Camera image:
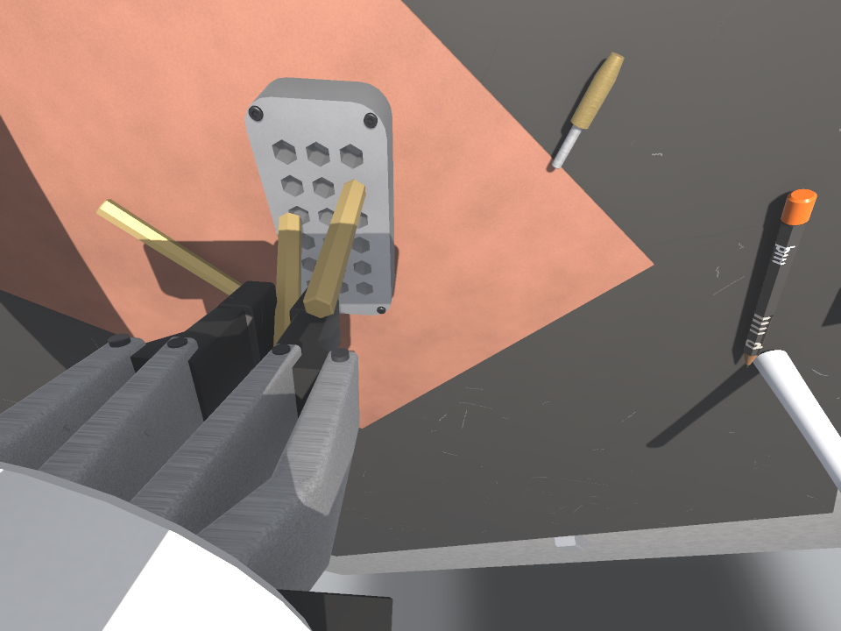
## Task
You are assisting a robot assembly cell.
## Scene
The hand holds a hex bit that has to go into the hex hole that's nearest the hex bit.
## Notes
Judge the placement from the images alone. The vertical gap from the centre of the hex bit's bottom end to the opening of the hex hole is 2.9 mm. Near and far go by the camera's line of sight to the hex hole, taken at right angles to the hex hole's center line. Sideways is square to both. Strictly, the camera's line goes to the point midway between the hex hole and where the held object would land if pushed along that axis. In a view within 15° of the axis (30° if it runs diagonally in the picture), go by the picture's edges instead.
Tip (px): [290, 219]
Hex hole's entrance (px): [299, 215]
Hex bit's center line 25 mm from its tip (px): [289, 267]
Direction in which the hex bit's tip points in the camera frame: [-0.13, -0.88, 0.45]
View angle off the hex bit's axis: 49°
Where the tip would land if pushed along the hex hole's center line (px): [292, 215]
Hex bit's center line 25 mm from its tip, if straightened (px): [272, 257]
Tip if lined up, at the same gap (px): [297, 219]
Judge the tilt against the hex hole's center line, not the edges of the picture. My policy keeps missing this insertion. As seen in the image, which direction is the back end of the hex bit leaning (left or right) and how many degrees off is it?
Right, 17 degrees
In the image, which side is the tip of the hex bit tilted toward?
Left
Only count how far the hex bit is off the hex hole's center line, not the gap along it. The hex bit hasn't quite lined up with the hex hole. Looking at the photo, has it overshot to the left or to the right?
It has overshot to the left.
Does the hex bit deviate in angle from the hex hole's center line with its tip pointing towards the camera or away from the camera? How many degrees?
6° towards
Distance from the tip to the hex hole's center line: 3 mm
